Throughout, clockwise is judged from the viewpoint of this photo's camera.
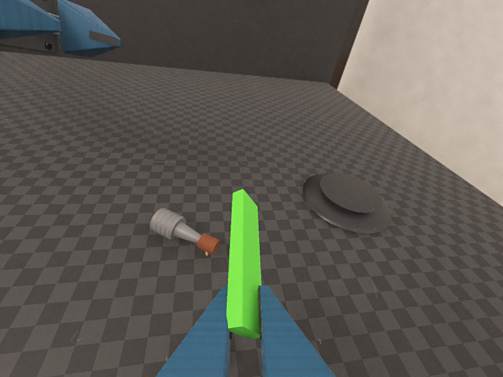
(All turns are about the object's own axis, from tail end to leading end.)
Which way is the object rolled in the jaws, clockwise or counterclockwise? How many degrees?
29° counterclockwise
